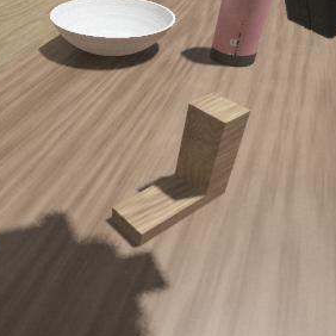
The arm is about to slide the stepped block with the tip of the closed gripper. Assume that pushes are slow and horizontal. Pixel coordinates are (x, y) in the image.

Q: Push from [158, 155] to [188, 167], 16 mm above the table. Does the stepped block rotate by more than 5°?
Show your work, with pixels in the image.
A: In the image, it goes mostly right.
The center of mass is at [194, 166]. Projected to the push's height, it's at [191, 179].
The push's line passes above the center of mass.
Pushing right, above the center of mass, turns it clockwise.
Answer: Yes
